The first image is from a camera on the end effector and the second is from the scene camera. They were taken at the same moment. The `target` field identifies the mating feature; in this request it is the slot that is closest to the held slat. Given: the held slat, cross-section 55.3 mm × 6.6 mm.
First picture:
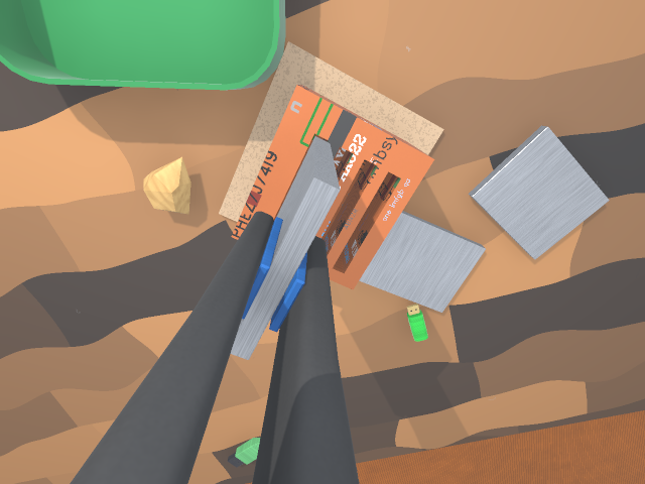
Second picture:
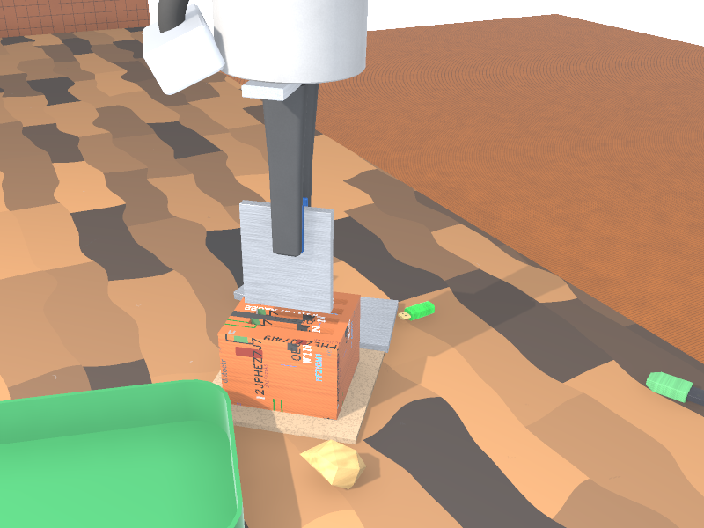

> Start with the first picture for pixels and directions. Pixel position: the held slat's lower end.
(293,199)
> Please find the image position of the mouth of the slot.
(294,192)
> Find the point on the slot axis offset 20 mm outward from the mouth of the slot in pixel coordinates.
(291,205)
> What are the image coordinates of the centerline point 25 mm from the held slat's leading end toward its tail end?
(289,220)
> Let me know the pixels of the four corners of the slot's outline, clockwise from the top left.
(314,133), (328,140), (277,244), (264,238)
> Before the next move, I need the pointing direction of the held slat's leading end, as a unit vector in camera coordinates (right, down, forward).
[-0.01, -0.41, 0.91]
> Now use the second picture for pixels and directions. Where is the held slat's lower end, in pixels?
(288,305)
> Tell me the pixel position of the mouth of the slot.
(291,326)
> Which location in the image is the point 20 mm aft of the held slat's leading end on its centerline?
(287,277)
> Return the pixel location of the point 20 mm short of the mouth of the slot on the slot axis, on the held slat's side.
(290,298)
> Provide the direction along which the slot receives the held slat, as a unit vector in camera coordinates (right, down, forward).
[-0.01, 0.89, 0.46]
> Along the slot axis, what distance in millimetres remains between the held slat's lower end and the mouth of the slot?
15 mm
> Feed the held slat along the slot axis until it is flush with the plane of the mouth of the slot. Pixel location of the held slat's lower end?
(289,326)
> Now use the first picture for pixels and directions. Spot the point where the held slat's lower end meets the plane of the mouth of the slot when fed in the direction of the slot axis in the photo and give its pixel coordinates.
(295,190)
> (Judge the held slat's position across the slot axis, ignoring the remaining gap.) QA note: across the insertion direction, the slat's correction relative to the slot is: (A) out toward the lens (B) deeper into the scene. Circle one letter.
B
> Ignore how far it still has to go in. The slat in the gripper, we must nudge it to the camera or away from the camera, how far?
Away from the camera, 1 mm.
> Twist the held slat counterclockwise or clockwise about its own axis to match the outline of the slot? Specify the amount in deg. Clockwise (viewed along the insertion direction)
0 degrees
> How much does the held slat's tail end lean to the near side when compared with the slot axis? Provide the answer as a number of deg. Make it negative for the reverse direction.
0
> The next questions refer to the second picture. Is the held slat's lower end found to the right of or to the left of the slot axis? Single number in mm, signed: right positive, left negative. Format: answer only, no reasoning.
-1
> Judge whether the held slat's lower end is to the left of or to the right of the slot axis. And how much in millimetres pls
1 mm left
